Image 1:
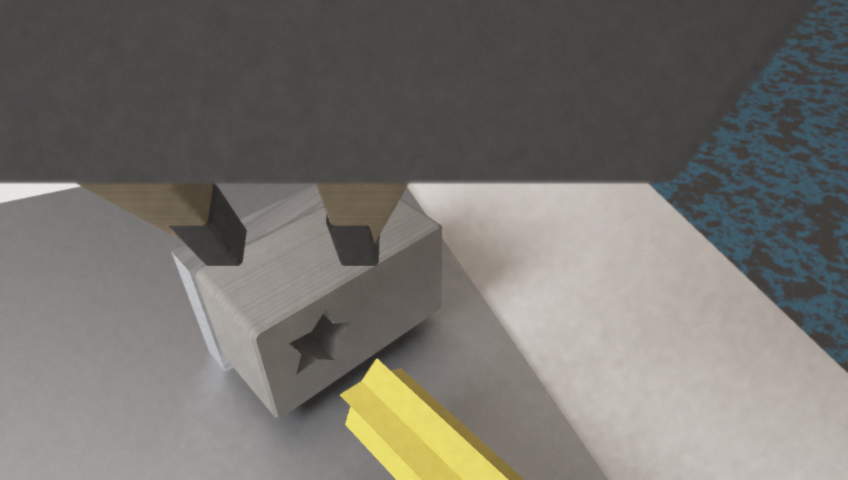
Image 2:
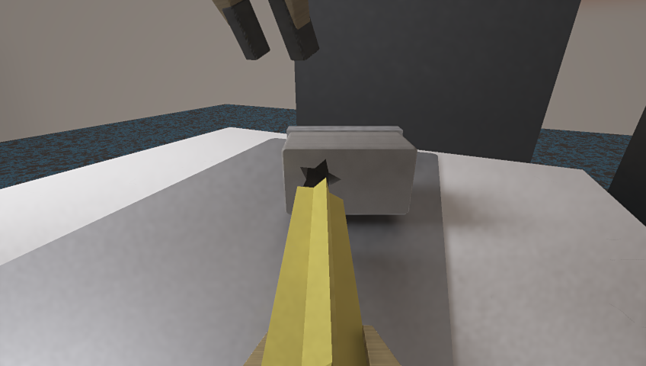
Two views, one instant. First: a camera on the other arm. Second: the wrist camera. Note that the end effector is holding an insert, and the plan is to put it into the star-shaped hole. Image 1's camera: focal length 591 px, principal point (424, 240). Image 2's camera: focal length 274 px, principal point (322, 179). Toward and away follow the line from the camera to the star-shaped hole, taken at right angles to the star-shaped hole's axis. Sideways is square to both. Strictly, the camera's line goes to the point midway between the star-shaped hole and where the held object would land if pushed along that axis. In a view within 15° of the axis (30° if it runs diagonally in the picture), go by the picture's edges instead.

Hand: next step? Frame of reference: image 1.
It's lined up and straight, so guide it straight in.
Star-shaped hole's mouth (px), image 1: (320, 342)
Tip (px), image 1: (368, 389)
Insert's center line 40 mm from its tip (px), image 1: (446, 465)
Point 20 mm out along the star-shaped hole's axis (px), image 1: (351, 372)
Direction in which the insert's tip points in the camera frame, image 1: [-0.67, -0.46, 0.58]
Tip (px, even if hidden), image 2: (318, 198)
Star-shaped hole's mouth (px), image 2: (318, 179)
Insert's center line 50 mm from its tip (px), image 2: (316, 252)
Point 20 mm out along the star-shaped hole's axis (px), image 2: (318, 191)
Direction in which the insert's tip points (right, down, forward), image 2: [0.00, -0.39, 0.92]
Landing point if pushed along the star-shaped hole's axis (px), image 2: (318, 179)
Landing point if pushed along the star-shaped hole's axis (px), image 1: (320, 341)
